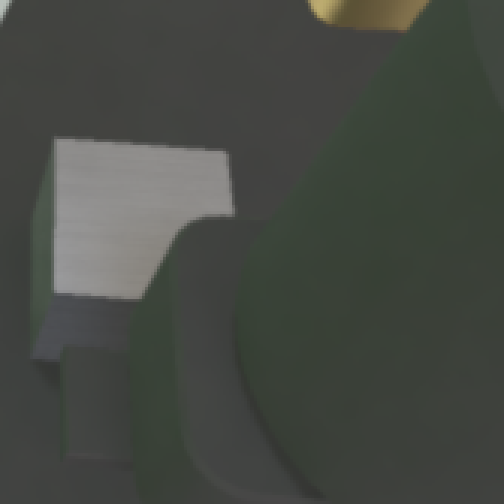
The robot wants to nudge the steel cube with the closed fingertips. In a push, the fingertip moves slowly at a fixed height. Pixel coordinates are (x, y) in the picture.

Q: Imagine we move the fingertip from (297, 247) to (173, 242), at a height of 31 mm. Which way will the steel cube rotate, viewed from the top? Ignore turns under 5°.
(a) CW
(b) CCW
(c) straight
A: c
